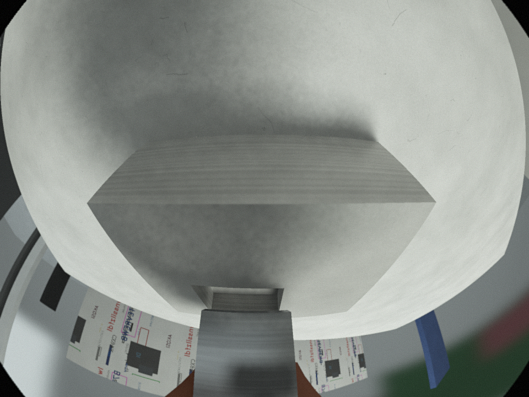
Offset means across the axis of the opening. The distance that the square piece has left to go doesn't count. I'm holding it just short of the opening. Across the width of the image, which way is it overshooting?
To the right.
